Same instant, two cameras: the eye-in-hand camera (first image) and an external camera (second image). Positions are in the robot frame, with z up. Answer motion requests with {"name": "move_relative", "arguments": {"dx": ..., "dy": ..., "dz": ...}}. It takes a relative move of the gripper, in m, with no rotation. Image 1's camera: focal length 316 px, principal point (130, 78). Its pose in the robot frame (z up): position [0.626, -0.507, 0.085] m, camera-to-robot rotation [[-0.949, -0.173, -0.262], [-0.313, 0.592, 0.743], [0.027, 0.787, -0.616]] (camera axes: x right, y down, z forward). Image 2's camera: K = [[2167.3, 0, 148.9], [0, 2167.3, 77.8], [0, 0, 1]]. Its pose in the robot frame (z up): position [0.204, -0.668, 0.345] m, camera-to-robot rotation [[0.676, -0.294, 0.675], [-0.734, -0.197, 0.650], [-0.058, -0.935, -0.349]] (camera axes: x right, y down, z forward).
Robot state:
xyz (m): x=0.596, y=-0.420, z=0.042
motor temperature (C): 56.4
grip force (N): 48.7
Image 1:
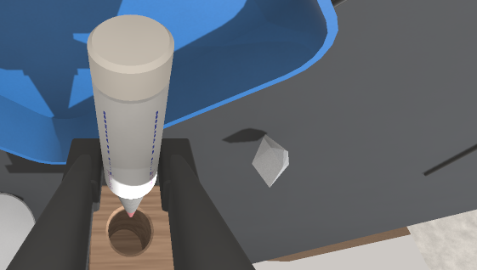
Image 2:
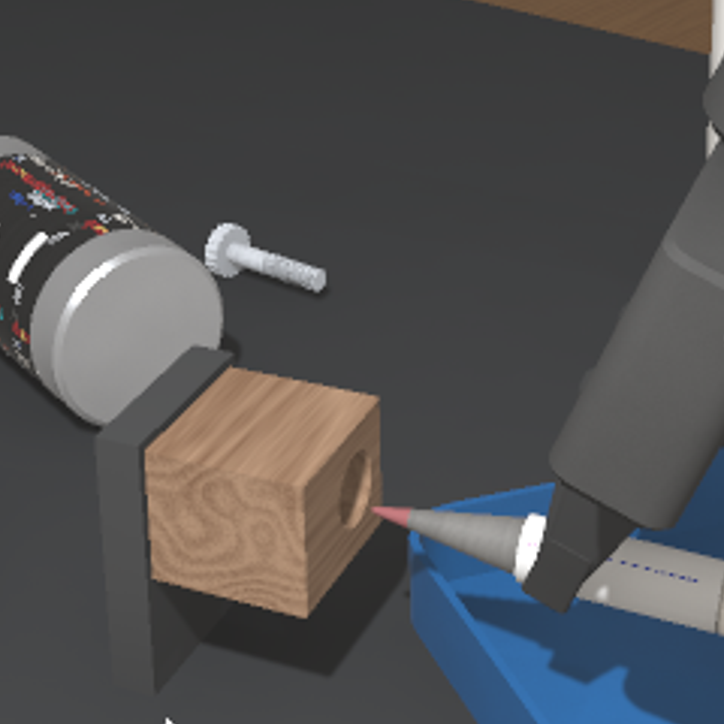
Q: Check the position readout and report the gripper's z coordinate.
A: 0.042
